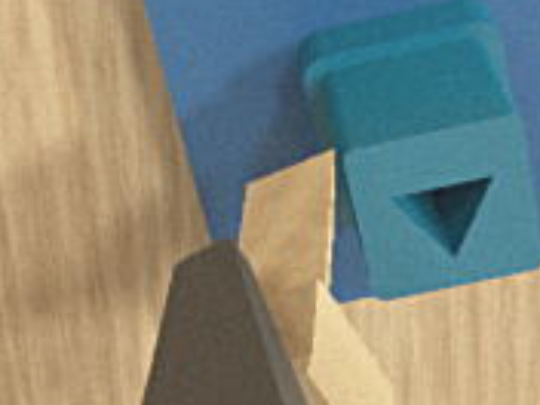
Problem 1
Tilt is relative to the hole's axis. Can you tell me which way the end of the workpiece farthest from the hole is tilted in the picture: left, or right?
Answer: Left

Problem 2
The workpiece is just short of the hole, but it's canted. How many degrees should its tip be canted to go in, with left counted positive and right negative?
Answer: +11°

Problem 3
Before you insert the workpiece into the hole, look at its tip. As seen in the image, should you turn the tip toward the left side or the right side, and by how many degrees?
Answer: The left side, 11 degrees

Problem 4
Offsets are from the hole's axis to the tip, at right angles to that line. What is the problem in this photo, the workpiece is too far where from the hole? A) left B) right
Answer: A

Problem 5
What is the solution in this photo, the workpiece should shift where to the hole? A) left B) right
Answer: B

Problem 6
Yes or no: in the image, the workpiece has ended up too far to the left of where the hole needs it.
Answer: Yes

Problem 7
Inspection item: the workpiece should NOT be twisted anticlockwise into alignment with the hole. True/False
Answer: True

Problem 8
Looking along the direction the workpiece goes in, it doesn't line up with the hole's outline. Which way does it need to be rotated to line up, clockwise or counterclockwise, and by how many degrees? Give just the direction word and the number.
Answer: clockwise 18

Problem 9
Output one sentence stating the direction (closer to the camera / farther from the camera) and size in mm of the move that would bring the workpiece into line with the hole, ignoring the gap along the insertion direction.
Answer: Move it 10 mm farther from the camera.

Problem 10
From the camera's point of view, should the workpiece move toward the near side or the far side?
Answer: Toward the far side.

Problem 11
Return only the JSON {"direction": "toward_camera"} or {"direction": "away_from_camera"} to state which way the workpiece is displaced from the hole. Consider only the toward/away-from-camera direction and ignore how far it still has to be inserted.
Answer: {"direction": "toward_camera"}
